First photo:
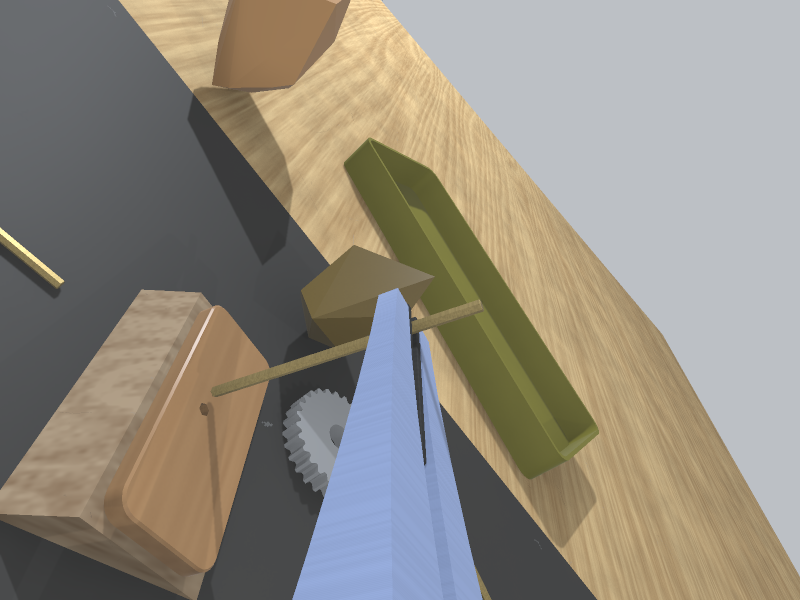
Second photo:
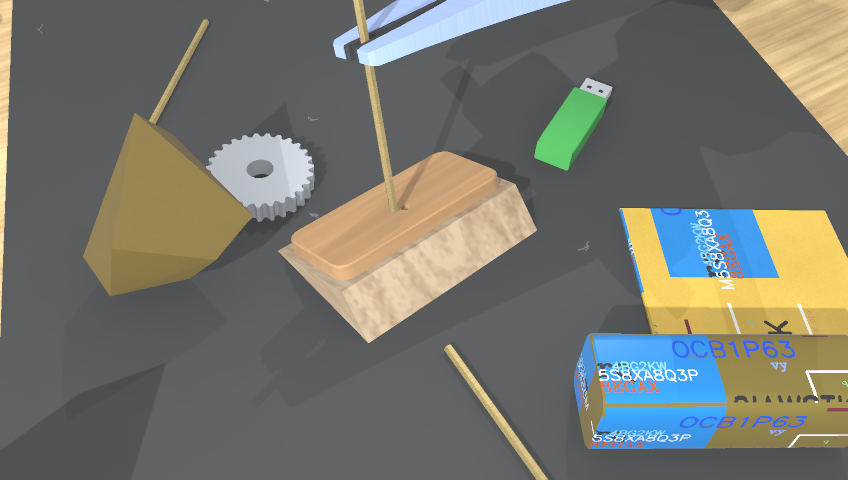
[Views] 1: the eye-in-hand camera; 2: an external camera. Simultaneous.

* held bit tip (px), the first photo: [213, 392]
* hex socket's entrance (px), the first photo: [204, 409]
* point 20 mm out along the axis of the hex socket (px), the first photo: [265, 388]
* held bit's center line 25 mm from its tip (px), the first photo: [288, 368]
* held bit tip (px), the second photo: [393, 210]
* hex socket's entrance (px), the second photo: [405, 207]
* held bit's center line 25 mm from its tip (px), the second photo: [382, 146]
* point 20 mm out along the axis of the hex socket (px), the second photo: [395, 157]
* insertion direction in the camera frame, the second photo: [0.16, 0.82, 0.55]
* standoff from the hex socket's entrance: 1.7 mm
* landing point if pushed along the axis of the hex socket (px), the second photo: [394, 214]
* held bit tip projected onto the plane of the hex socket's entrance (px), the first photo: [208, 394]
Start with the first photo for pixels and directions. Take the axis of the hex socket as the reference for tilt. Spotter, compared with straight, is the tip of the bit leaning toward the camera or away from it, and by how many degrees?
Away from the camera, 2°
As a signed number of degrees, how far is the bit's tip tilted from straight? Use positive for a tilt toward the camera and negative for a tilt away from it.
-2°
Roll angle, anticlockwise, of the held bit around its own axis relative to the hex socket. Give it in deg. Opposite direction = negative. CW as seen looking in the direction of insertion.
3
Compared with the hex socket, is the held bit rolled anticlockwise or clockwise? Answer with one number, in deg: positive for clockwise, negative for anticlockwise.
-3
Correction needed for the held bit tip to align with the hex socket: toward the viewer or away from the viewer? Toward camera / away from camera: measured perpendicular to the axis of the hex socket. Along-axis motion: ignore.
toward
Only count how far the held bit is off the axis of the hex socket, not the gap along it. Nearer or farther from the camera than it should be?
farther
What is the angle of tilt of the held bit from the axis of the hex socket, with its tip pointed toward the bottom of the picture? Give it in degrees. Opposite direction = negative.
-1
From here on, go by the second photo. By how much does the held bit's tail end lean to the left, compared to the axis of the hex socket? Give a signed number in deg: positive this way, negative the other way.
-2
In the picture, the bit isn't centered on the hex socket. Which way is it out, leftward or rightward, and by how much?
Leftward, 4.3 mm
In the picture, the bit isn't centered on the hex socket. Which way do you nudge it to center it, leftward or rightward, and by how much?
Rightward, 4.3 mm
